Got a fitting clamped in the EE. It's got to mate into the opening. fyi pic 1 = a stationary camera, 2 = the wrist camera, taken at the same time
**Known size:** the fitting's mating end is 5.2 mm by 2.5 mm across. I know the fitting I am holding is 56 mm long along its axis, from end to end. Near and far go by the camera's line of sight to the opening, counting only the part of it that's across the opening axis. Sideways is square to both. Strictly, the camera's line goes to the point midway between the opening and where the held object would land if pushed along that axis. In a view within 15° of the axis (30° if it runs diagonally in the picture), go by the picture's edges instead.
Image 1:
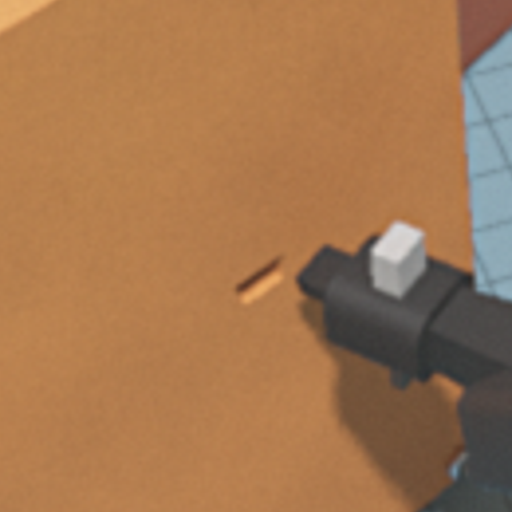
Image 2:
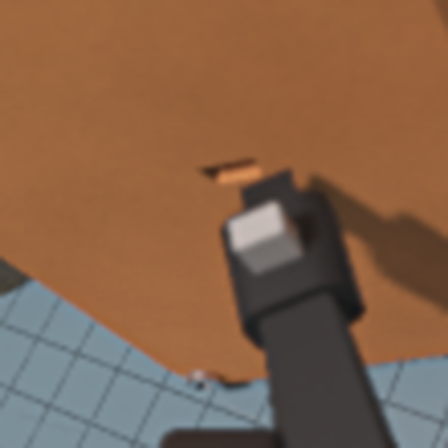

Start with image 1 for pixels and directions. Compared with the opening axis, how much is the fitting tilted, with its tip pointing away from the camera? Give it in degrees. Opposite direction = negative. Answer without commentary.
-6

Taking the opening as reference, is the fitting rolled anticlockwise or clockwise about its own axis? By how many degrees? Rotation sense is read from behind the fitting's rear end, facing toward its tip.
3 deg clockwise

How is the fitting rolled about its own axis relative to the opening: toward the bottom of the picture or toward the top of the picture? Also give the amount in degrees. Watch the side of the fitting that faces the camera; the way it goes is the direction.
3 deg up

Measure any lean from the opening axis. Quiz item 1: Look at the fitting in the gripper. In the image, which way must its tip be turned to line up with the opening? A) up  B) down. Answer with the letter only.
A

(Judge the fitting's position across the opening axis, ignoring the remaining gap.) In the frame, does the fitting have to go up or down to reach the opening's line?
It has to go down in the frame.

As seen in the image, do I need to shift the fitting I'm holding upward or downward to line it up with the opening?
downward

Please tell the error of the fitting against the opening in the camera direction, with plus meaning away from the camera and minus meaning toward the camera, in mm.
+2 mm

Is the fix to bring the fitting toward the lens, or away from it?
Toward the lens, 2 mm.

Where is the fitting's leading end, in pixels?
[309, 269]

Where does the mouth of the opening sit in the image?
[262, 280]

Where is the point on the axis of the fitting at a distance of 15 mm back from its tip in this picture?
[450, 329]

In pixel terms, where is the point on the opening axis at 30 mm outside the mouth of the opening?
[487, 470]

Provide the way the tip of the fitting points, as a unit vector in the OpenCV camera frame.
[-0.88, -0.38, 0.30]

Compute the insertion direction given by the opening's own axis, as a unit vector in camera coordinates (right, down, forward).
[-0.70, -0.57, 0.42]

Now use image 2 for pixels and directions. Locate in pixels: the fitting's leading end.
[269, 183]

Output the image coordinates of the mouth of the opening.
[232, 171]

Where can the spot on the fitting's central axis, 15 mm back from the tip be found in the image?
[305, 323]

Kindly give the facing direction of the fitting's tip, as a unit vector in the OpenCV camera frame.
[-0.26, -0.74, 0.62]

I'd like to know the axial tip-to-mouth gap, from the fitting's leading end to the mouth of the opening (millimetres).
2

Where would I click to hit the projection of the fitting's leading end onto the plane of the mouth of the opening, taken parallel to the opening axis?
[270, 164]

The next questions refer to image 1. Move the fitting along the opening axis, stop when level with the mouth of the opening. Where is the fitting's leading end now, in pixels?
[295, 257]
